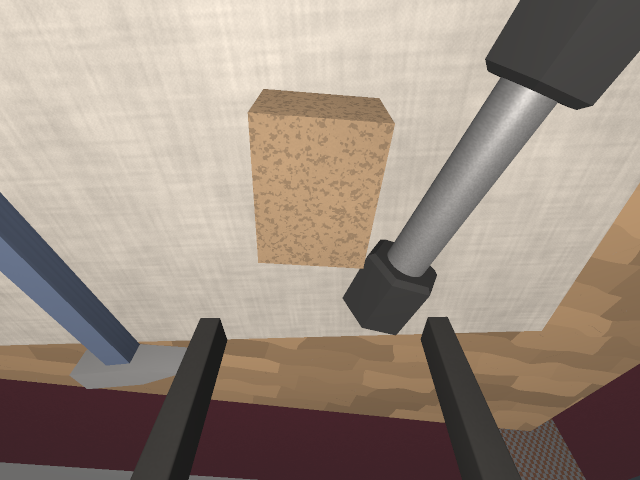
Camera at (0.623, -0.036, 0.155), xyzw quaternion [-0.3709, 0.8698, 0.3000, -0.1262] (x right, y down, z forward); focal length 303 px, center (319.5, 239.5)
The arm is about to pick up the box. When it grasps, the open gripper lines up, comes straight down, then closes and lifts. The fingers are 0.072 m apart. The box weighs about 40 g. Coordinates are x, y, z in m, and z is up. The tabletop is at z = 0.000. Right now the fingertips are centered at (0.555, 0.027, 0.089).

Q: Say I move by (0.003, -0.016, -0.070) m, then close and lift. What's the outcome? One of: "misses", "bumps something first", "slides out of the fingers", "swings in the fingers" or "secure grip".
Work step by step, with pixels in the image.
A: Open fingertips: (271, 199) and (411, 198)
Their height above the table: 0.019 m
Way in: a finger hits the box at (267, 233).
Answer: bumps something first
